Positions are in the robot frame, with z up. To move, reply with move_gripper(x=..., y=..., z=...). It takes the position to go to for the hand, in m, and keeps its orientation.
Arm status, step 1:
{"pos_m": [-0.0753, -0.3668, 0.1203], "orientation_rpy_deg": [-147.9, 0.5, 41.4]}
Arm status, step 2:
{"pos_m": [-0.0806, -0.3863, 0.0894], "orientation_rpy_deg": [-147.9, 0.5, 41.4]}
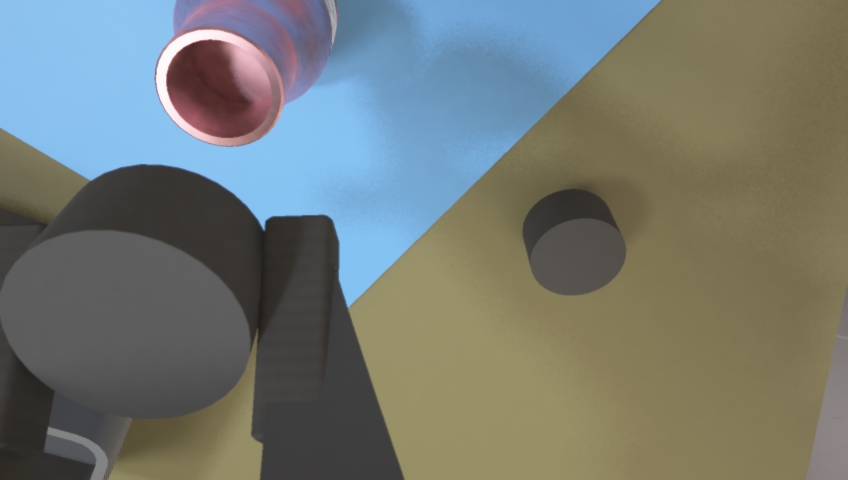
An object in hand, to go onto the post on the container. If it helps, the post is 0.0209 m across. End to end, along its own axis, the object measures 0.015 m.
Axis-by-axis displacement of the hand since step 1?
[-0.0053, -0.0195, -0.0309]

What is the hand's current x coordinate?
-0.0806 m

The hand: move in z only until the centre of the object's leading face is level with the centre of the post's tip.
move_gripper(x=-0.0806, y=-0.3863, z=0.0537)
